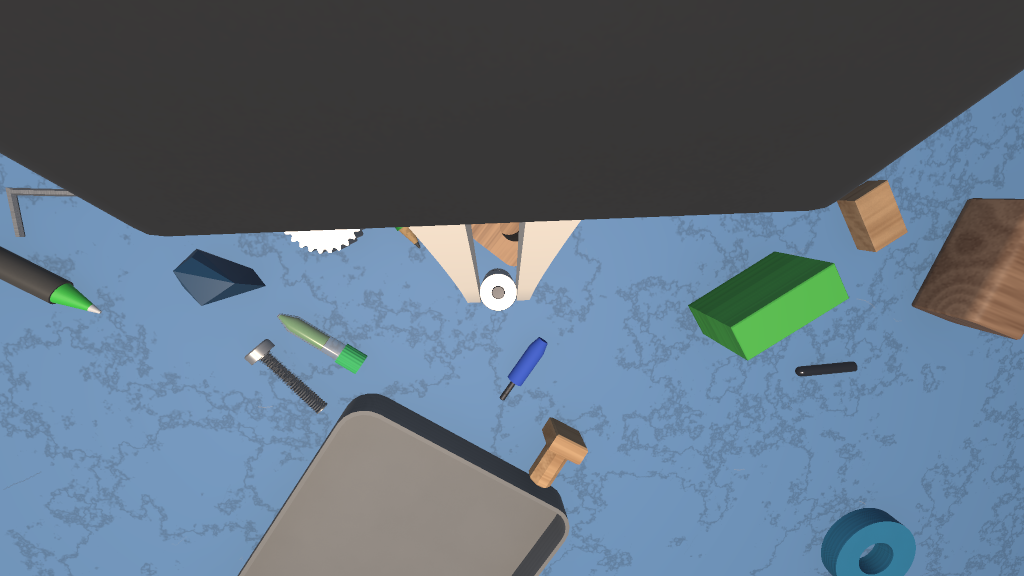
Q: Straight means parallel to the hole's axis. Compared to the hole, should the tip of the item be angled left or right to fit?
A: Left.
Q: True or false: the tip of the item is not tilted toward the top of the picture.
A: True
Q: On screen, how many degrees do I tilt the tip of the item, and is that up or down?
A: 8°, up
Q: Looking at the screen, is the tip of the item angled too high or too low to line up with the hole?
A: Too low
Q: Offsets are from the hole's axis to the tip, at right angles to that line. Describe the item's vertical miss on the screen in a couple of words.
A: Too far down
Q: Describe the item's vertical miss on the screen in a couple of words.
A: Too far down
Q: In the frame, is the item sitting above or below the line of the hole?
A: Below
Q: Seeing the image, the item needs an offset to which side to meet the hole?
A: The right
